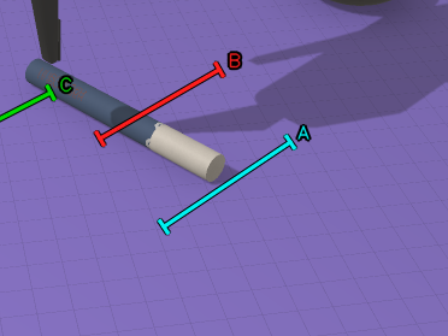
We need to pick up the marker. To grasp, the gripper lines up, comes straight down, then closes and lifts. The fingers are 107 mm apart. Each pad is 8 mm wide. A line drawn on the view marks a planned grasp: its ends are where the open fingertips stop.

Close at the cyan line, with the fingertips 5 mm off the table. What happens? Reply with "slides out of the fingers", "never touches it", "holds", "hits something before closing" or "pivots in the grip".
never touches it
